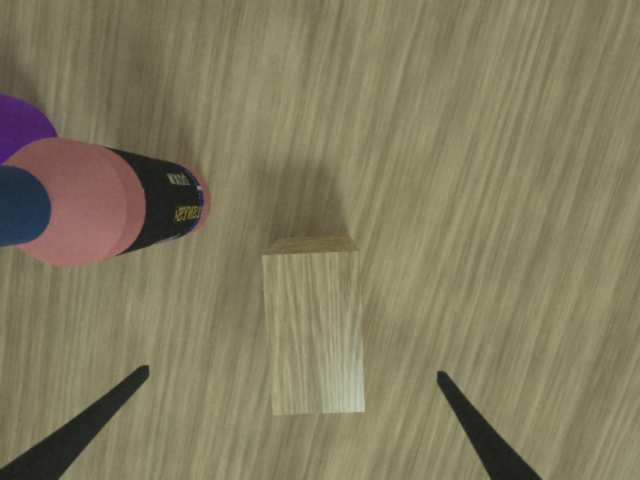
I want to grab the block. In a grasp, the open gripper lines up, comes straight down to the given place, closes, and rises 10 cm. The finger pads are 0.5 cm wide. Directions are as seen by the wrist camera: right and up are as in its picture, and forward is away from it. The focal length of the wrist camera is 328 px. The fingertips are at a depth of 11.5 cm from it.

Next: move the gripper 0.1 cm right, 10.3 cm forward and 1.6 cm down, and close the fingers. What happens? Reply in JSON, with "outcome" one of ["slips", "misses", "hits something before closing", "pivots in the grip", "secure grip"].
{"outcome": "secure grip"}

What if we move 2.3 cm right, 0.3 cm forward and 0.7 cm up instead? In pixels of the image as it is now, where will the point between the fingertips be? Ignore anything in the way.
(357, 350)

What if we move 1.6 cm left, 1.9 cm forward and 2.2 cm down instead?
(257, 407)

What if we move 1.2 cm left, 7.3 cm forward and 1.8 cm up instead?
(281, 289)

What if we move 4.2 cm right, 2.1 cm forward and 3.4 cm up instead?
(397, 270)
